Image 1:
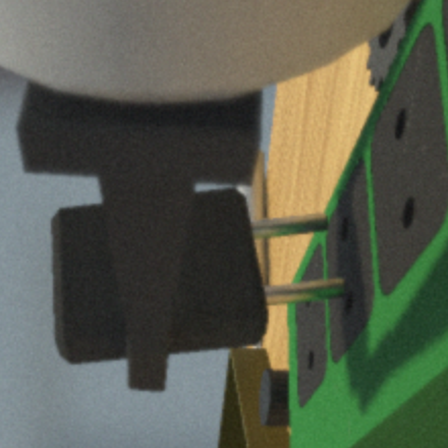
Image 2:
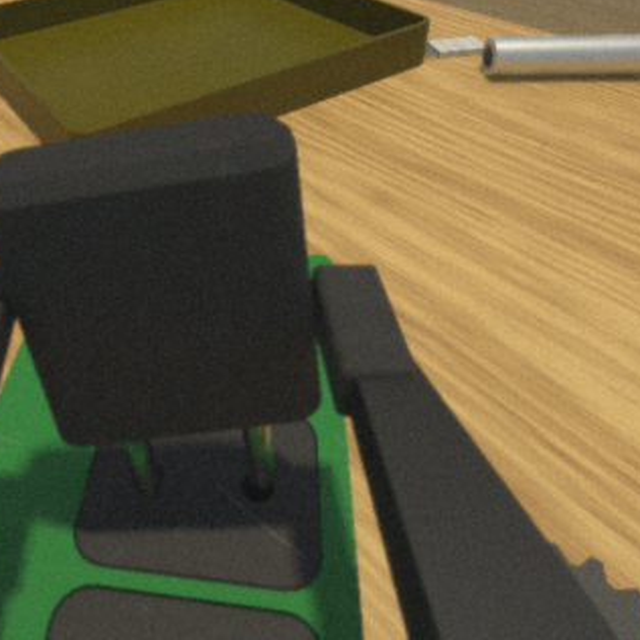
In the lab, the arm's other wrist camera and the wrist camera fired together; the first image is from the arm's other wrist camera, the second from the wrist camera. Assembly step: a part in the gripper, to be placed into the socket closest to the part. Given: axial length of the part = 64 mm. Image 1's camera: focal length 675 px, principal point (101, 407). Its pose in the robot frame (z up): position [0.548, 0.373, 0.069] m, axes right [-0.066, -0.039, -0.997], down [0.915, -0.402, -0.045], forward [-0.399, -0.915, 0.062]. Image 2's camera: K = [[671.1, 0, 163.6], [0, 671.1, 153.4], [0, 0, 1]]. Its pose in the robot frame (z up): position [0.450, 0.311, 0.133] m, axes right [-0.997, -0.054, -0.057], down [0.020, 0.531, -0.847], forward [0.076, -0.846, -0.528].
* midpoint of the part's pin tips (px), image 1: (334, 253)
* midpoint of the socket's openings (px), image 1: (347, 265)
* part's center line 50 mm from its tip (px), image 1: (115, 278)
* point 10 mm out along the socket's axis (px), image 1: (302, 263)
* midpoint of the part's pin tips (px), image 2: (206, 484)
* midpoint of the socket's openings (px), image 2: (201, 480)
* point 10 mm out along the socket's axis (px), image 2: (199, 445)
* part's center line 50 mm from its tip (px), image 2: (150, 238)
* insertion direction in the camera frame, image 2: [0.06, 0.85, 0.53]
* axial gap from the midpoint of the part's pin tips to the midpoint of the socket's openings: 0.0034 m
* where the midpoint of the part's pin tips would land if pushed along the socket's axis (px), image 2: (207, 495)
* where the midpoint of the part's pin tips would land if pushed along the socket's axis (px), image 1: (350, 254)
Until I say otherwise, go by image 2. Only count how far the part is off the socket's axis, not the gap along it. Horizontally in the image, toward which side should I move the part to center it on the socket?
The left.
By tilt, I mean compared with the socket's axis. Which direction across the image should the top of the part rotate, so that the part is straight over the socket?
Right
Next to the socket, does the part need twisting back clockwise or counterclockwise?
clockwise
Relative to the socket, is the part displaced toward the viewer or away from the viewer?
Toward the viewer
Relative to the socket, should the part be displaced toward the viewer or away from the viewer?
Away from the viewer
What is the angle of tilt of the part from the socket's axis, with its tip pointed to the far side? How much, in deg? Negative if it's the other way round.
-4
